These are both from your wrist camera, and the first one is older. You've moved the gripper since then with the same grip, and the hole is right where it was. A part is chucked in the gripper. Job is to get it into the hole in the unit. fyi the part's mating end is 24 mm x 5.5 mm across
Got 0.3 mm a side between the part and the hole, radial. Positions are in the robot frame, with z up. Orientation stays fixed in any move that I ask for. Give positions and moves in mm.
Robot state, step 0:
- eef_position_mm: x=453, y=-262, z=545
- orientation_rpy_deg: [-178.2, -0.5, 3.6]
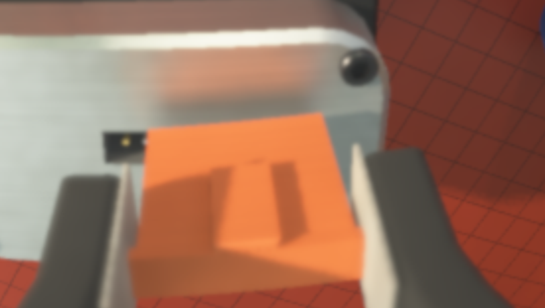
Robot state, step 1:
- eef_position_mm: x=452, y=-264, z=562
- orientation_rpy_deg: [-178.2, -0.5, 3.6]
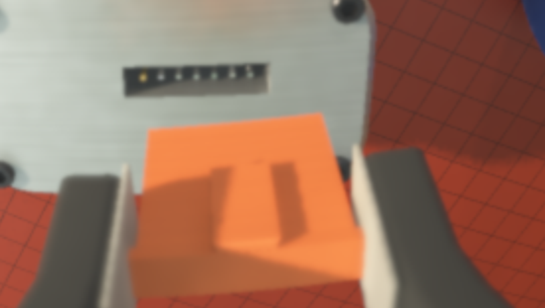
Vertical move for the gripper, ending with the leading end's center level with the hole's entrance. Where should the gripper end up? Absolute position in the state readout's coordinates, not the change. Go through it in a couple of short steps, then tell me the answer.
Now at x=452, y=-264, z=562
Move by x=0, y=0, z=-22
x: 452 + 0 = 452
y: -264 + 0 = -264
z: 562 - 22 = 540
Final answer: x=452, y=-264, z=540
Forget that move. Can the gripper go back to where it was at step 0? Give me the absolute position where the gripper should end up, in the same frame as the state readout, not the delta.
x=453, y=-262, z=545
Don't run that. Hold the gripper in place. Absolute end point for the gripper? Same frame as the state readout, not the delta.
x=452, y=-264, z=562
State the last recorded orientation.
[-178.2, -0.5, 3.6]
